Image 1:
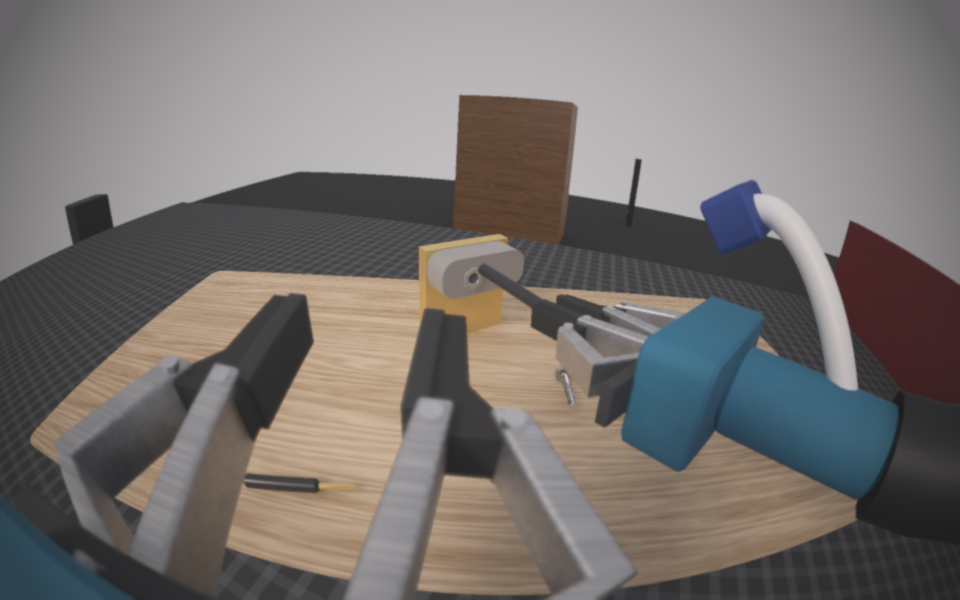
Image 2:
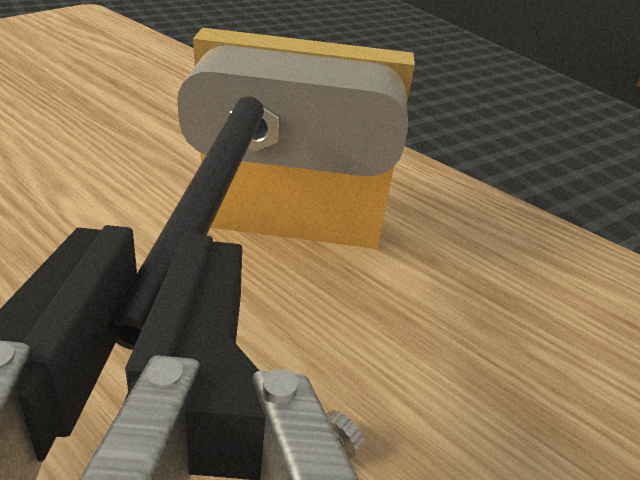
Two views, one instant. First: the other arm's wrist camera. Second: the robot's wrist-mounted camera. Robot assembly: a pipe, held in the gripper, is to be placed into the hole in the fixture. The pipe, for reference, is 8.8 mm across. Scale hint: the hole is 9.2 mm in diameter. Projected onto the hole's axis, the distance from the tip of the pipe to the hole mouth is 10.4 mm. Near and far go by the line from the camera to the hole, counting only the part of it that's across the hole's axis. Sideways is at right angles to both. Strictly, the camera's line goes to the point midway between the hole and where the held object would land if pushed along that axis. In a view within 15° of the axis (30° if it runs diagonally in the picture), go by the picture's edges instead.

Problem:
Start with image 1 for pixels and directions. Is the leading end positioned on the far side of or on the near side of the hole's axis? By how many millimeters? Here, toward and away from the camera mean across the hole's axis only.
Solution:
near side, 6.5 mm
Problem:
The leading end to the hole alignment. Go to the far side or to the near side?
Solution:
far side
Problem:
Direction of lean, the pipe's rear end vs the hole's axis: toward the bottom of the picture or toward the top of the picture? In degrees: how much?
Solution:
down, 1°
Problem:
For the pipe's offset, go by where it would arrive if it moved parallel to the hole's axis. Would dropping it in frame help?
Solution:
Yes
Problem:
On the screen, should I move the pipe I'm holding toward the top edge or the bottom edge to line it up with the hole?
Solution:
bottom
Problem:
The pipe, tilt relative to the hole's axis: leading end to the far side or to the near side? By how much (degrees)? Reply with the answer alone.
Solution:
far side, 1°
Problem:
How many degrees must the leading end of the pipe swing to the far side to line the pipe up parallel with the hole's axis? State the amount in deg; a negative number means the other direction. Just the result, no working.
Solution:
-1
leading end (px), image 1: [483, 269]
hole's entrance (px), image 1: [473, 278]
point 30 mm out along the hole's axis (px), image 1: [497, 294]
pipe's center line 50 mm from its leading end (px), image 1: [525, 296]
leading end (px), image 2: [249, 109]
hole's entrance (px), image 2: [254, 128]
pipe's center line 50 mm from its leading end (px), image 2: [201, 202]
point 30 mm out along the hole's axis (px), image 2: [234, 175]
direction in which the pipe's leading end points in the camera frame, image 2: [0.12, -0.61, 0.78]
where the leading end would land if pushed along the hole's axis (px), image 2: [256, 95]
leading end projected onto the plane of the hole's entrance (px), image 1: [475, 264]
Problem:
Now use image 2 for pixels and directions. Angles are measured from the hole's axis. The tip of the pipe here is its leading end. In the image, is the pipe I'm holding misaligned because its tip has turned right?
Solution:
Yes
